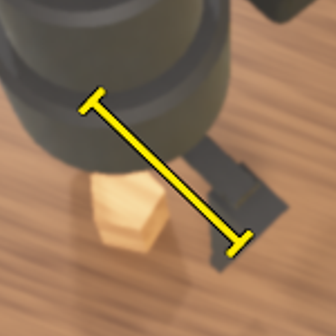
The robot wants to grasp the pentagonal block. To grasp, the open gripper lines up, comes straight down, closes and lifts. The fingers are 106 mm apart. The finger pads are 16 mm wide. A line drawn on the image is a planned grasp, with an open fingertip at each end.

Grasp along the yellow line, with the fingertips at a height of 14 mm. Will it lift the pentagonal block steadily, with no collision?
No.
